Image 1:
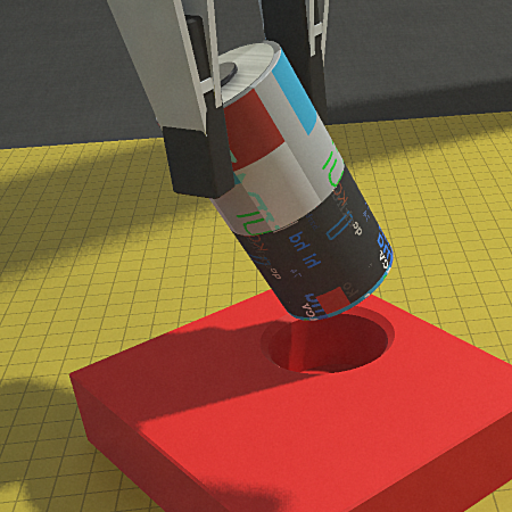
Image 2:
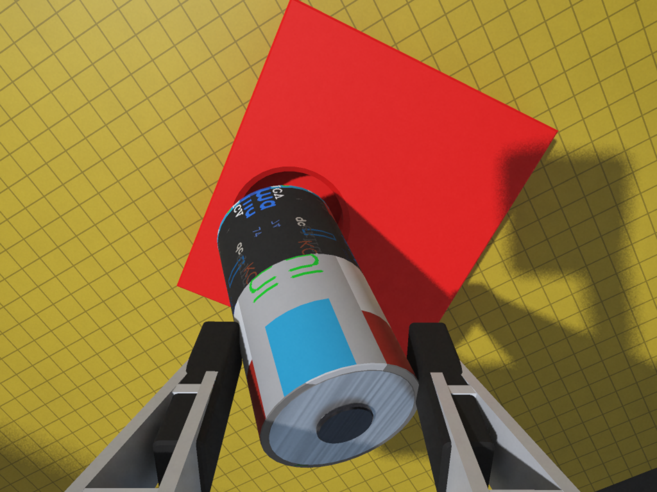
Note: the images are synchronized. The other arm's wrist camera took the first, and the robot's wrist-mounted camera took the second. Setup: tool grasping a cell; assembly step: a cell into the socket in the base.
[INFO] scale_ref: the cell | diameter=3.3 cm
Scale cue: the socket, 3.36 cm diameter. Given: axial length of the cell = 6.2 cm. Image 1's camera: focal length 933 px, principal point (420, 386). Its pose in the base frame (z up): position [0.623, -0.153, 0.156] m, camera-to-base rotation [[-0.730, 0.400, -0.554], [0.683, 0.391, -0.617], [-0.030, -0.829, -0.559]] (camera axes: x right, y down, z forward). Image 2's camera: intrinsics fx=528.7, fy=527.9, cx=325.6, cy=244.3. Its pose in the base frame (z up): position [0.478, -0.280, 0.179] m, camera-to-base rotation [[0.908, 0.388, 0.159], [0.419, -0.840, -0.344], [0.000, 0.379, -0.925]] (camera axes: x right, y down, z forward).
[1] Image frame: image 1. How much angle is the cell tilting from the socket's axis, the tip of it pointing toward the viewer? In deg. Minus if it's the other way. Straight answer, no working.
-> -7
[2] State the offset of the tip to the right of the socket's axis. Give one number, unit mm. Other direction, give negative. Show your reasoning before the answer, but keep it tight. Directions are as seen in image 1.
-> Tip at (338, 278), socket at (327, 337)
Gap along the axis ≈ 17.7 mm
Pushed straight in, it lands at (343, 334)
Its miss has a component of 15.9 px to the right
Scale that way ≈ 3.6 px/mm
Offset = 15.9 / 3.6 = 4.4 mm
Answer: 4.4
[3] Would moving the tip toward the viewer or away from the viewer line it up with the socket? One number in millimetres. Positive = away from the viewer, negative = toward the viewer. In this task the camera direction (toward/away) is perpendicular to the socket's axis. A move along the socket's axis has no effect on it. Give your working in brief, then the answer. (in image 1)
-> Image 1: tip at (338, 278), socket at (327, 337)
Image 2: tip at (276, 234), socket at (290, 225)
Let g be the gap along the axis, d the offset away from image 1's camera, and s the offset to the right in image 1
s ≈ 4.4 mm
In image 1 it looks 15.5 mm out along the axis: 0.86 g + 0.51 d - 0.01 s = 15.5
In image 2 it looks -3.3 mm across the axis (right is positive): -0.76 d - 0.65 s = -3.3
Solving: g = 17.7 mm, d = 0.6 mm
Answer: -0.6
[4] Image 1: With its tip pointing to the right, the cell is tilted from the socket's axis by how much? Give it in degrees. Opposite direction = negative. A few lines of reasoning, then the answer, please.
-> Tip at (338, 278)
50 mm back along its center line: (241, 121)
If it were straight, that would be at (321, 91)
The difference has a component of 82.3 px to the left
At about 4.25 px/mm, that's 82.3 / 4.25 = 19.4 mm
Its back end leans asin(19.4 / 50) = 23° that way, so its tip points to the right
Answer: 23
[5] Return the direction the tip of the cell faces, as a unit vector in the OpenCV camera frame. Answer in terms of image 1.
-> [0.40, 0.66, 0.64]
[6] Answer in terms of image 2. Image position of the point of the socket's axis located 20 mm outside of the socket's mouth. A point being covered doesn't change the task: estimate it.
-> (285, 249)
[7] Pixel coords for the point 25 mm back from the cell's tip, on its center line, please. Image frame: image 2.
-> (298, 295)
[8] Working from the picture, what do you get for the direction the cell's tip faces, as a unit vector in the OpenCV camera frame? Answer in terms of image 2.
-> [-0.29, -0.61, 0.74]
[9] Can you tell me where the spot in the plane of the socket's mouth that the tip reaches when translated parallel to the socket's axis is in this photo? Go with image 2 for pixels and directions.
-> (281, 214)
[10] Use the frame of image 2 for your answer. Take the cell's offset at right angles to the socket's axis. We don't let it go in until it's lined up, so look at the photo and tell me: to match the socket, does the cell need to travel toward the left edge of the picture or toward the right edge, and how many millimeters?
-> Toward the right edge, 3.4 mm
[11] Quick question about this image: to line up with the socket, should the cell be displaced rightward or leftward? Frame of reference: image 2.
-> It should be displaced rightward.
